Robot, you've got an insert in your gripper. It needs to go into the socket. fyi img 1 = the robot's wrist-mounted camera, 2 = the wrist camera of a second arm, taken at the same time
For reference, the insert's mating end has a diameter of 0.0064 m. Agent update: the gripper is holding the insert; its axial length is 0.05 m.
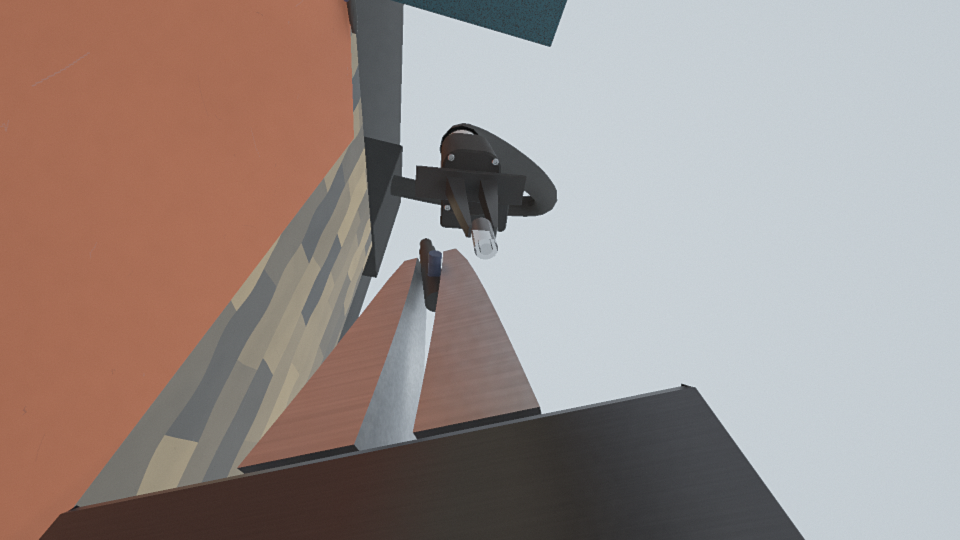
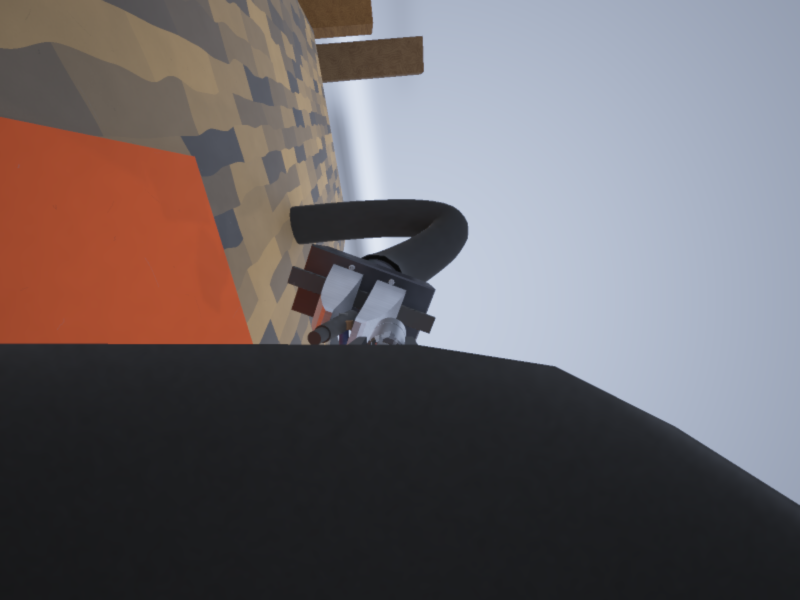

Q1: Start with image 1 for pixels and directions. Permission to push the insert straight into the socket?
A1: Not yet. Tilt the insert's rear end 7° left, pivoting on its tip. Shift the insert 31 mm right and 9 mm away from the camera. Then push it straight in.
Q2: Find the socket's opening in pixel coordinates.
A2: (486, 249)
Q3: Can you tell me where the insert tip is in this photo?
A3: (425, 243)
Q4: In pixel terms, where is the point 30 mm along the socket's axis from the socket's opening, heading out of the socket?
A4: (493, 281)
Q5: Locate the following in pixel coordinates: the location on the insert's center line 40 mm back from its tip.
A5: (434, 287)
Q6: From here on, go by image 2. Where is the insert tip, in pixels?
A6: (314, 338)
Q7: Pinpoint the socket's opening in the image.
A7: (389, 333)
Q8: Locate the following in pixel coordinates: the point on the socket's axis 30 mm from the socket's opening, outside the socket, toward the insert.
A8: (393, 318)
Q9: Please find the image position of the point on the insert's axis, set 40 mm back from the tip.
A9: (345, 321)
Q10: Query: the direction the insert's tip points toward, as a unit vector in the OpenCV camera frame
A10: [-0.15, 0.11, -0.98]
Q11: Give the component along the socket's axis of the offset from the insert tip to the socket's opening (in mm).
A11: 3 mm
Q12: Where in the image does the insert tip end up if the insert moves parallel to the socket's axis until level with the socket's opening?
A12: (311, 340)
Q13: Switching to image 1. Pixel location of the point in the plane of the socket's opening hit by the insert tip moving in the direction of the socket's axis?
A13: (426, 240)
